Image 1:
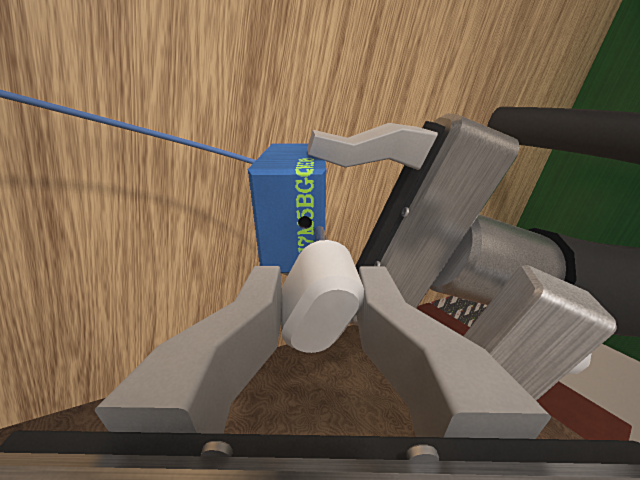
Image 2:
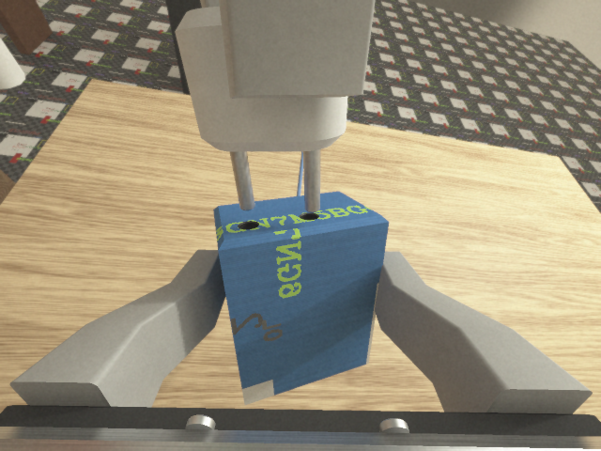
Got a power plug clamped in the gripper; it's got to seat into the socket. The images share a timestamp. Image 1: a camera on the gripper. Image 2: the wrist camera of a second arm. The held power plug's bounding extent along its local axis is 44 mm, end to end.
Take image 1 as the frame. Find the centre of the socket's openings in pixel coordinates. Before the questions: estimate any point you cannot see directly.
(305, 241)

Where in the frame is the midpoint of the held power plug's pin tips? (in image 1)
(309, 247)

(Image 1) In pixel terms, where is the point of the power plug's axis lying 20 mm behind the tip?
(314, 275)

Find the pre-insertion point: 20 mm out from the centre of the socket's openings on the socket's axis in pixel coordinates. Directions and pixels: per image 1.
(303, 265)

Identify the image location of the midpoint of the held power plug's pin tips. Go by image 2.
(279, 208)

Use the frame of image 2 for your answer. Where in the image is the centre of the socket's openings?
(279, 220)

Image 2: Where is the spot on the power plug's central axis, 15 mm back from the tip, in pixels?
(274, 157)

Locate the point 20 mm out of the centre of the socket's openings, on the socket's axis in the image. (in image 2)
(276, 152)

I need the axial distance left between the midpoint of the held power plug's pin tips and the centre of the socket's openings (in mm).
4.5 mm

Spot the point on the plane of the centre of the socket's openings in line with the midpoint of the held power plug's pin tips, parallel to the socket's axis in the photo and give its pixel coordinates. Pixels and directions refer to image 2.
(280, 223)

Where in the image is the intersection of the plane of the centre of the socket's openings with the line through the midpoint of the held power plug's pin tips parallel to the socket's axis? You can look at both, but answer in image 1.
(309, 242)

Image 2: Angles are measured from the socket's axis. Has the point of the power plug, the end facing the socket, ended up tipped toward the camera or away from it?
Away from it

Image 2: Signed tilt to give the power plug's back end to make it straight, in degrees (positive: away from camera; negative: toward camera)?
+9°

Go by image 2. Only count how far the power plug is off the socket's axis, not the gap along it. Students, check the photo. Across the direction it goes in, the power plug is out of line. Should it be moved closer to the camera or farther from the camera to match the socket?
Farther

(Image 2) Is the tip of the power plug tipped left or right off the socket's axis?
Right

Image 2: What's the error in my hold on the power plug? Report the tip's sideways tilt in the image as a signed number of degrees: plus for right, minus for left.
2°

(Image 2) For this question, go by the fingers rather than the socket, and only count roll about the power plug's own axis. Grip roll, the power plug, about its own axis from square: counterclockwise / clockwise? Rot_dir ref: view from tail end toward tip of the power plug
Clockwise

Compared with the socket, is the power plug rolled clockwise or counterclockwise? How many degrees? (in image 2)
Clockwise, 26 deg

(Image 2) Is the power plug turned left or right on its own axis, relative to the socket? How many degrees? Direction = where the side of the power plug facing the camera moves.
Left, 26 deg
